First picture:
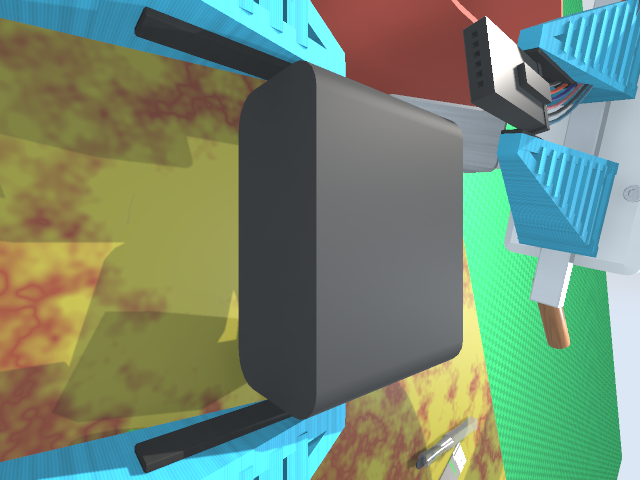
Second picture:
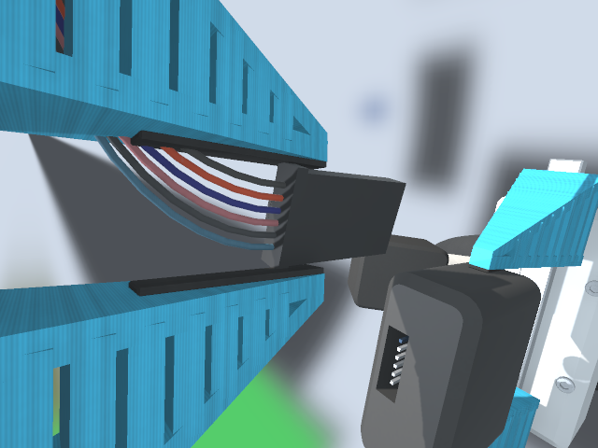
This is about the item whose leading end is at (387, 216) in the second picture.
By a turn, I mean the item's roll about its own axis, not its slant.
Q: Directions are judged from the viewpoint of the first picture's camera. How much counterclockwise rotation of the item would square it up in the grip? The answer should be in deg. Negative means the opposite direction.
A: -18.2
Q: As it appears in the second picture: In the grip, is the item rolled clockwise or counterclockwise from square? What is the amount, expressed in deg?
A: Clockwise, 18.2°
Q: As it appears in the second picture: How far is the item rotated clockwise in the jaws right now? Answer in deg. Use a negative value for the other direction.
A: 18.2
